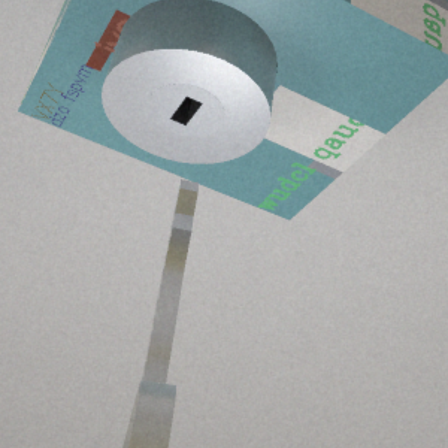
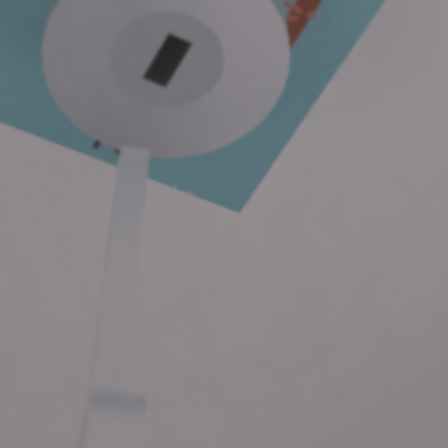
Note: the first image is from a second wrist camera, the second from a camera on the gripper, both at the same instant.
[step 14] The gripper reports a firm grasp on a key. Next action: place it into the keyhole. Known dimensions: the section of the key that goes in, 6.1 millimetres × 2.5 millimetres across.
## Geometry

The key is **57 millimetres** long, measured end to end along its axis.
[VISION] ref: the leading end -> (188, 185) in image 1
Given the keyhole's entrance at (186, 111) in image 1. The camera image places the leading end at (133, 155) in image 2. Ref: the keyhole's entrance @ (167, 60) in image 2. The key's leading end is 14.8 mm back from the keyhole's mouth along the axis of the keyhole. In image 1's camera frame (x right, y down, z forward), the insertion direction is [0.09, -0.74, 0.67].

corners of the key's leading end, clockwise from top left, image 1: (181, 179), (198, 182), (196, 191), (179, 187)
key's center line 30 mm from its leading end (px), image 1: (152, 389)
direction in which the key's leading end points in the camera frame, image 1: [0.05, -0.69, 0.73]
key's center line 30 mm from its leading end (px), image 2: (101, 427)
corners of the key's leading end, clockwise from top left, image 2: (121, 146), (147, 150), (144, 163), (118, 160)
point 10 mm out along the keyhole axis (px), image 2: (165, 115)
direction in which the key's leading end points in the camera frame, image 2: [-0.05, -0.58, 0.81]
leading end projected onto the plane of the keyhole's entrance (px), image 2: (139, 70)
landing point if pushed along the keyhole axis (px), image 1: (205, 107)
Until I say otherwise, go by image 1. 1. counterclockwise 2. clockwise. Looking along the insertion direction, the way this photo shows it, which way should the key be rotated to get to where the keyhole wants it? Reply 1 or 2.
2
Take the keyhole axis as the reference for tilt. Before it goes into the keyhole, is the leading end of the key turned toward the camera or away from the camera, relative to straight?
away
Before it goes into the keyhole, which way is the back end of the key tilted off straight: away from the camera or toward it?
The back end is tilted 5° toward the camera.
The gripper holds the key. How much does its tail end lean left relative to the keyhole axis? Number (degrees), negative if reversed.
-1
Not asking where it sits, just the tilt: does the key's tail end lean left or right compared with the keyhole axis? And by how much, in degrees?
right, 1°
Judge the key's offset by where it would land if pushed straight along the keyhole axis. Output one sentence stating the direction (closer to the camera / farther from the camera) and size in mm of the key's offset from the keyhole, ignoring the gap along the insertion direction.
The key is 2 mm closer to the camera.
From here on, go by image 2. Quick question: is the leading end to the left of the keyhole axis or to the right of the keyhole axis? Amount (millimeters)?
left, 3 mm
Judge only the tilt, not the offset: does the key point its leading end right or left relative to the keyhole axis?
right
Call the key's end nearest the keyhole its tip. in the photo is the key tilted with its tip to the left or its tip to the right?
right
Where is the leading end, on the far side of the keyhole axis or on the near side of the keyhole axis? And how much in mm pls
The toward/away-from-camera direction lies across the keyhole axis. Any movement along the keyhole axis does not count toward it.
far side, 1 mm
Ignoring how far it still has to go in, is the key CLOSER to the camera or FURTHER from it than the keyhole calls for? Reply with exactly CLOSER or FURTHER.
FURTHER
